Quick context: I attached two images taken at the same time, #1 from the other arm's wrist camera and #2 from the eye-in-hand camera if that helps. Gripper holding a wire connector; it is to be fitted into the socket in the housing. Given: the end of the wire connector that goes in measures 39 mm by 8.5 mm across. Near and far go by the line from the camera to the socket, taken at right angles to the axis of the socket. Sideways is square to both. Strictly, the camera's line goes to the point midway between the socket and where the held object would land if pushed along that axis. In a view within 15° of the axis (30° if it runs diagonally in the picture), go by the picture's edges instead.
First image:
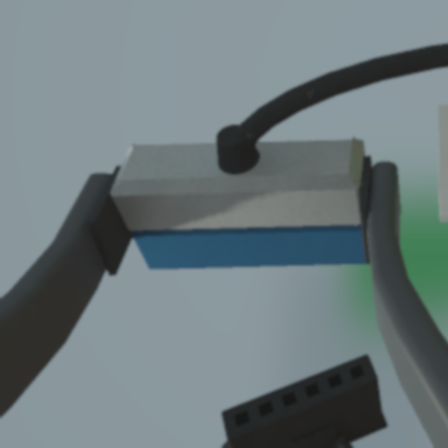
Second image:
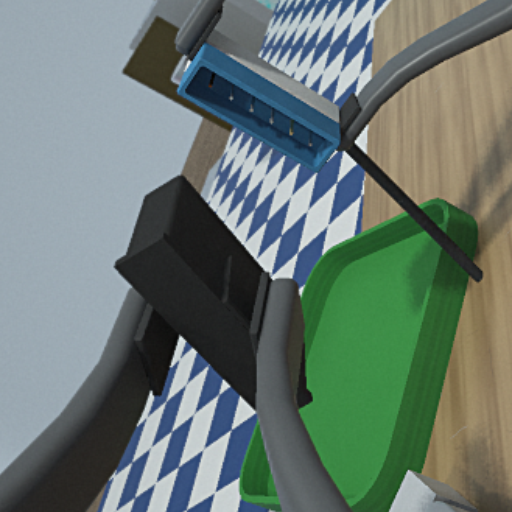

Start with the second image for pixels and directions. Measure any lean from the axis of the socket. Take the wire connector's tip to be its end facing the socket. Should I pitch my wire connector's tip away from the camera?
No.

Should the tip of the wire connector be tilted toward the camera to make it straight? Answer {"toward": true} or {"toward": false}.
{"toward": true}

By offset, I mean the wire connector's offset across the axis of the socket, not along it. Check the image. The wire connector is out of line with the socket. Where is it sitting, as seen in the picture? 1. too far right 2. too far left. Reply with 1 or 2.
2

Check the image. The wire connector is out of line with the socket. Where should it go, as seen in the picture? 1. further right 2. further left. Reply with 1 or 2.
1

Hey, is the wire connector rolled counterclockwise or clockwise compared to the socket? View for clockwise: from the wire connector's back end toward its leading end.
Clockwise

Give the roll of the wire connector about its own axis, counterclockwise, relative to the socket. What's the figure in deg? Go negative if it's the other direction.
-23

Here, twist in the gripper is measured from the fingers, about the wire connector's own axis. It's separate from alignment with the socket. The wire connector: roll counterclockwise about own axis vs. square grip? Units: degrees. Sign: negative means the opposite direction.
27

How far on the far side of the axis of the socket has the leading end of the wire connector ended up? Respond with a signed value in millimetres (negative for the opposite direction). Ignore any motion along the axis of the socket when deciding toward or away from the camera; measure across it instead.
-1.2

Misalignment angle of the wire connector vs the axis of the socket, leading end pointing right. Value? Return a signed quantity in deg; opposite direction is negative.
-2
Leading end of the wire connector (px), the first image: (300, 394)
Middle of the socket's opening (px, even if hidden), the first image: (264, 242)
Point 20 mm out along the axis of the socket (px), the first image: (282, 298)
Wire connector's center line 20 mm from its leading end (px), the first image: (311, 434)
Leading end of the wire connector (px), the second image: (228, 260)
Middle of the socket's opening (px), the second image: (261, 118)
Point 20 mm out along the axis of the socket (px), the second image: (256, 156)
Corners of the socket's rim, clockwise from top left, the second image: (201, 64), (334, 144), (315, 168), (183, 92)
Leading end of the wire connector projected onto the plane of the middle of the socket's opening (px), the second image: (252, 113)
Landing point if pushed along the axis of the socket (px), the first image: (251, 243)
